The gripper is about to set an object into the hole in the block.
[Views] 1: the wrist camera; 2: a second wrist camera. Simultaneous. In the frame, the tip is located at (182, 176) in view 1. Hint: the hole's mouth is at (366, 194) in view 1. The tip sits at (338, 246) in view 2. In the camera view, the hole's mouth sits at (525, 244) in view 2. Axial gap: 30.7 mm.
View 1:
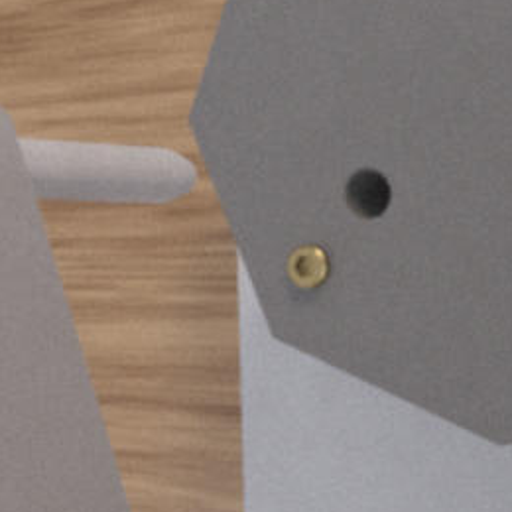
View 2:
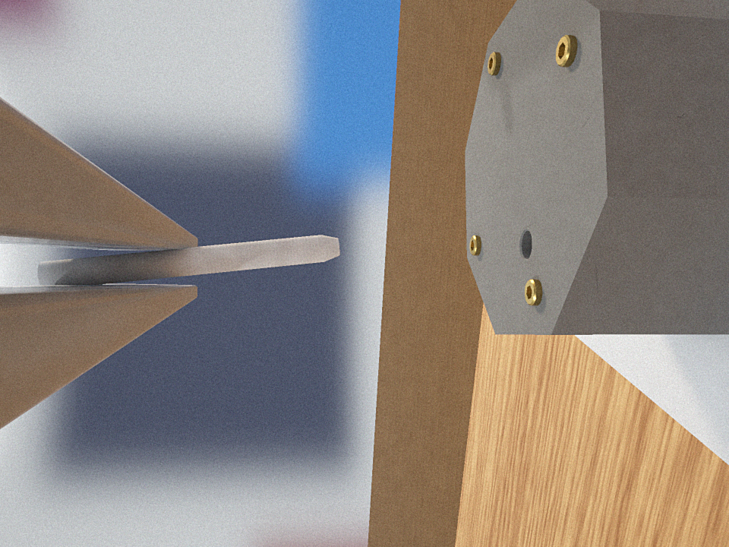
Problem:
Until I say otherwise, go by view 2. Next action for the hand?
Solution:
Swing the object's rear end 7° toward the top of the picture, pivoting on its tip. Shift the object 0.8 mm toward the top of the picture. Then guide it straight in.
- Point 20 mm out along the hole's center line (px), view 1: (259, 181)
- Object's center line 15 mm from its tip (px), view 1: (51, 170)
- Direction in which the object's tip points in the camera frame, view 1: [0.71, 0.07, 0.70]
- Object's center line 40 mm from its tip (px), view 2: (73, 273)
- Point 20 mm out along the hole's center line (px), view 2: (405, 242)
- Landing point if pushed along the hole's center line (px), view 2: (525, 249)
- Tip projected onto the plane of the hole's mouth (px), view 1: (359, 197)
